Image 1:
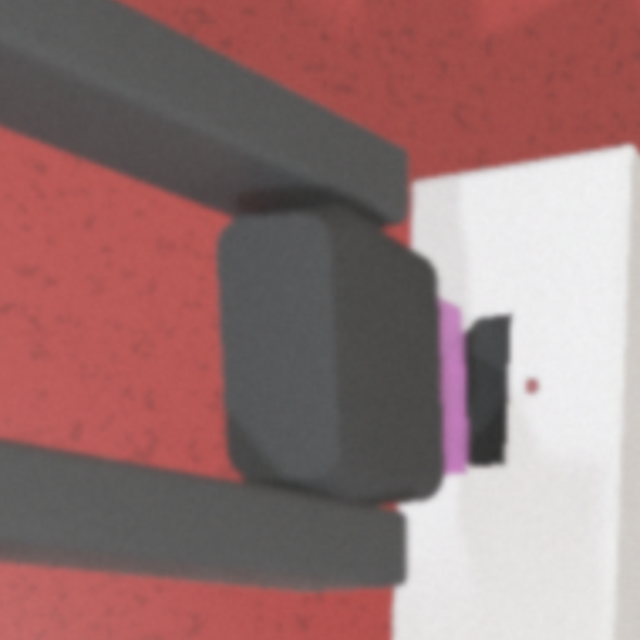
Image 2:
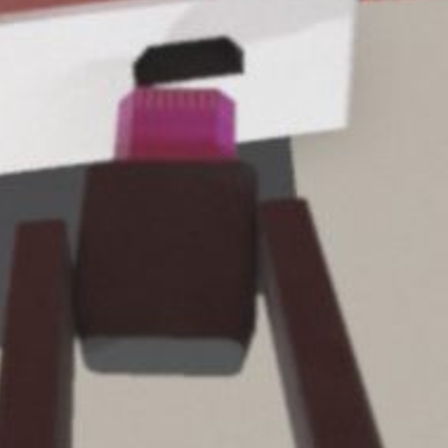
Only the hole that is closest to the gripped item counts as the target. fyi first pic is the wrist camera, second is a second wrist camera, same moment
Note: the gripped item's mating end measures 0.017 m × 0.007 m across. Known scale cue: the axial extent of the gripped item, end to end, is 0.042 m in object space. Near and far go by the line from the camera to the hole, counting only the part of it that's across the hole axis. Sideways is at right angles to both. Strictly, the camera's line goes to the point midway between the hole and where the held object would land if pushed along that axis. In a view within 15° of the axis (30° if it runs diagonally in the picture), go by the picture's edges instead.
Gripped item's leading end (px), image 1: [433, 393]
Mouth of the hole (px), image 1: [480, 391]
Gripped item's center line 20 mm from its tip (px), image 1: [370, 375]
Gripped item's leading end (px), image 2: [177, 103]
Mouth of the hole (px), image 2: [188, 61]
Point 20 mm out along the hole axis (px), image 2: [210, 135]
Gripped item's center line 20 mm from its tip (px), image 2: [170, 214]
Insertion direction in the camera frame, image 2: [-0.14, -0.68, 0.72]
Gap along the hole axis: 10.7 mm
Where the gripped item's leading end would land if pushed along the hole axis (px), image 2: [167, 65]
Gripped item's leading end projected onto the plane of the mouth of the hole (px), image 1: [481, 420]
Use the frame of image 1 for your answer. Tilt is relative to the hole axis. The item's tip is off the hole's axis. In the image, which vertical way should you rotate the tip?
Down
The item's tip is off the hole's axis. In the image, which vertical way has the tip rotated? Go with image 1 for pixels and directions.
Up
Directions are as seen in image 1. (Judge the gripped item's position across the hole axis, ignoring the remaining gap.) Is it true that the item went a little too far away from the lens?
No
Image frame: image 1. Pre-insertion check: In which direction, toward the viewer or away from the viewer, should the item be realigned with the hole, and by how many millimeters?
Away from the viewer, 1.8 mm
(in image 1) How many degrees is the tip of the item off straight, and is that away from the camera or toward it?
18°, away from the camera
